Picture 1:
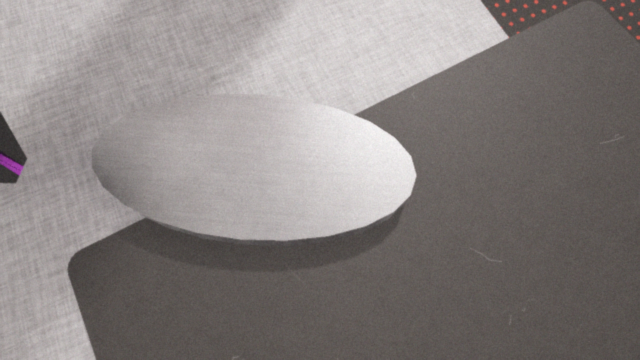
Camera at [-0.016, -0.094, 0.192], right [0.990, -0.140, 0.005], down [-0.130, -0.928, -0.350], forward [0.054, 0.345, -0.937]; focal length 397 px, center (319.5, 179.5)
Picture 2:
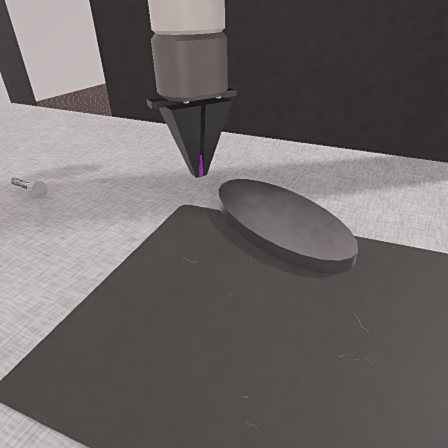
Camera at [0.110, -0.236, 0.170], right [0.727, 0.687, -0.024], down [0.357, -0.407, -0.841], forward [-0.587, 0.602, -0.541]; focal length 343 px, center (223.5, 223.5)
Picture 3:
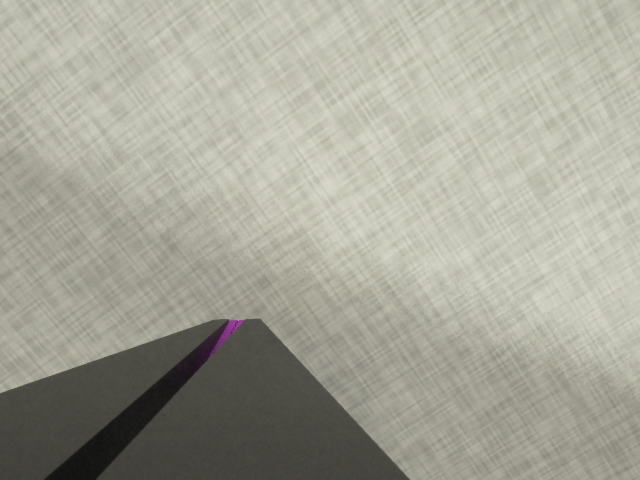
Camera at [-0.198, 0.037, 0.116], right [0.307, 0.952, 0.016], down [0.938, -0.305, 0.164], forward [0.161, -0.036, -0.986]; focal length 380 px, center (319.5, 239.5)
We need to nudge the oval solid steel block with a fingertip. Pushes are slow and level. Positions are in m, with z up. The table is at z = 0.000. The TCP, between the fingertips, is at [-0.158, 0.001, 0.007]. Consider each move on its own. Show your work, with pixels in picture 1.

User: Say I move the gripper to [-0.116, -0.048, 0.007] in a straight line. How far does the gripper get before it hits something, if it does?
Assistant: Path of the gripper's tip: [9, 169] to [89, 254]
Height above the table: 0.007 m to 0.007 m
Nothing is in the way.
Answer: All the way

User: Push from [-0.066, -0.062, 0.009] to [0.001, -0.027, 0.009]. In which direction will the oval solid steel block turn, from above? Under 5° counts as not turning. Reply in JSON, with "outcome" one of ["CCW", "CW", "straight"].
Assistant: Center of mass: [254, 167]
Path: [199, 269] to [334, 178]
Looking along the push, its line passes 0.029 m right of the center of mass.
Pushing on the right turns it counterclockwise.
Answer: {"outcome": "CCW"}

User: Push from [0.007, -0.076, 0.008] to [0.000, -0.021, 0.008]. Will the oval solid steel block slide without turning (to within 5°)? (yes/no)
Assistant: Center of mass: [254, 167]
Path: [362, 279] to [329, 167]
Looking along the push, its line passes 0.036 m right of the center of mass.
Pushing on the right turns it counterclockwise.
Answer: no
